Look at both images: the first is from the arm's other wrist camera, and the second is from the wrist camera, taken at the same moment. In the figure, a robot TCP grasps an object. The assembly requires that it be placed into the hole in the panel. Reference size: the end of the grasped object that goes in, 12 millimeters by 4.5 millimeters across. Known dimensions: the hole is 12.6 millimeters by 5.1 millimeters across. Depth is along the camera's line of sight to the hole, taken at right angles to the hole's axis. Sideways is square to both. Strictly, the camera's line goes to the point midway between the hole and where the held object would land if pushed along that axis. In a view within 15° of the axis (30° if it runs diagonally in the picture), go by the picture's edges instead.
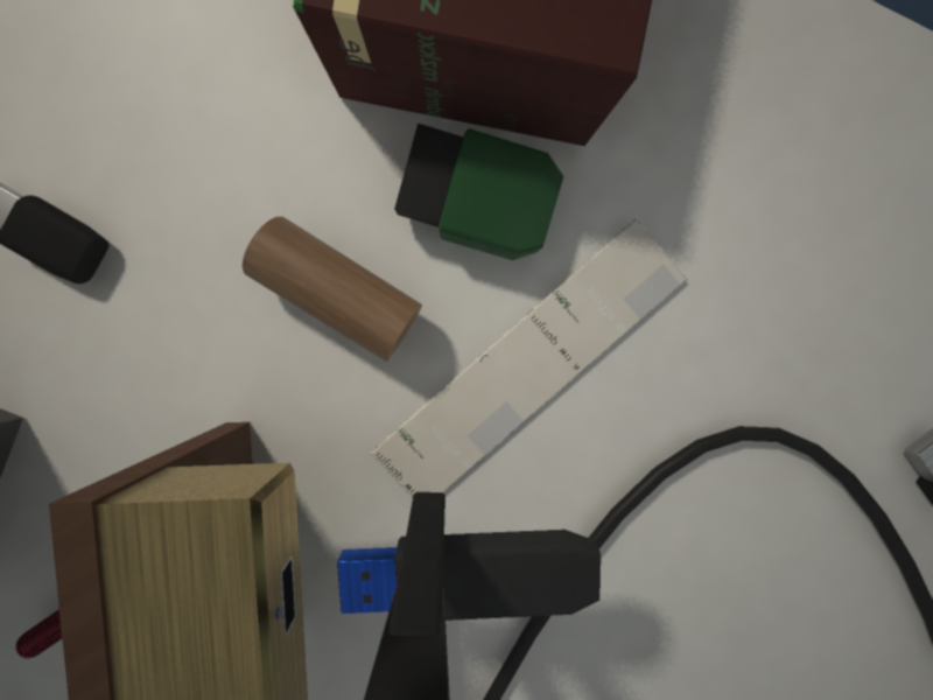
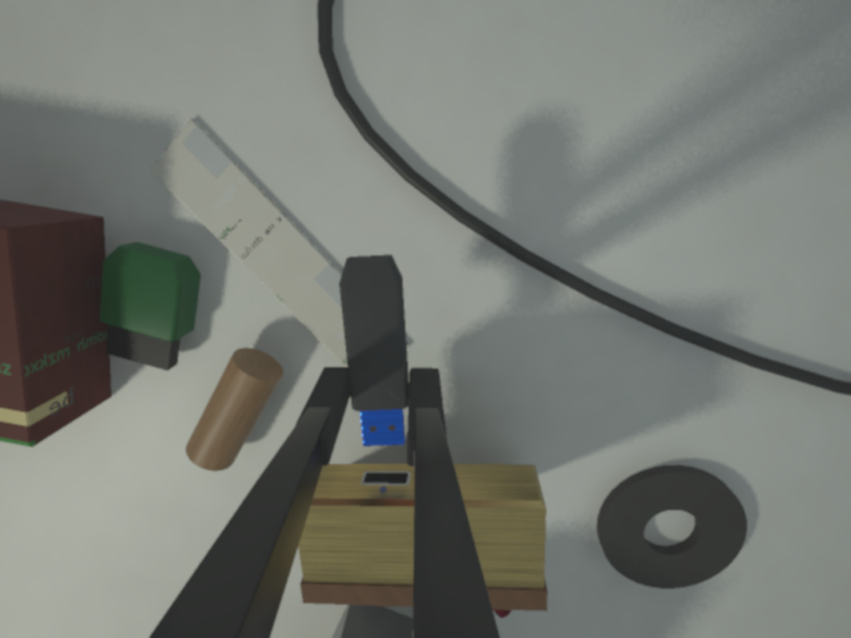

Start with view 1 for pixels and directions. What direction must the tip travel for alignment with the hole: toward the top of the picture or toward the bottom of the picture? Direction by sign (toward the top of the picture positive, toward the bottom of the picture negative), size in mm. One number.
-2.1
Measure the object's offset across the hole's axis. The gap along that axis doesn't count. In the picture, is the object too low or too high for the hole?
It's too high in the picture.
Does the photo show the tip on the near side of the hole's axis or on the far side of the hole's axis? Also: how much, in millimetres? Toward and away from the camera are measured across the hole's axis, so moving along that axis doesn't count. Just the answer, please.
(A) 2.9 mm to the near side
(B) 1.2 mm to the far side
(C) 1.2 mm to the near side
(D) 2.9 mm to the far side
D
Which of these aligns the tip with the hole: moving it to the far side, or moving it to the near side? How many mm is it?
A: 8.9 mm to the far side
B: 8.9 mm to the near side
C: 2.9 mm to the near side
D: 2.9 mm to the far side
C
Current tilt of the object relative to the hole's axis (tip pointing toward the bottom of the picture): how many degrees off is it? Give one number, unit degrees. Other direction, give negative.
0.0
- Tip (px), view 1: [341, 581]
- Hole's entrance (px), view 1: [288, 595]
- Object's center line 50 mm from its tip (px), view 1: [577, 570]
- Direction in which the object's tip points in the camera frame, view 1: [-1.00, 0.03, -0.03]
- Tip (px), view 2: [384, 441]
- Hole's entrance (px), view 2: [386, 478]
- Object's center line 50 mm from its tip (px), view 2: [370, 272]
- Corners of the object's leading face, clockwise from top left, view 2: [364, 438], [405, 436], [405, 445], [363, 447]
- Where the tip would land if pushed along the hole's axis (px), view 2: [386, 470]
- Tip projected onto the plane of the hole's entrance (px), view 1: [294, 583]
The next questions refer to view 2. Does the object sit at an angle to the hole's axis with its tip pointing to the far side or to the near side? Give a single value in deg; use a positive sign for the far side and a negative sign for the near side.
0.0
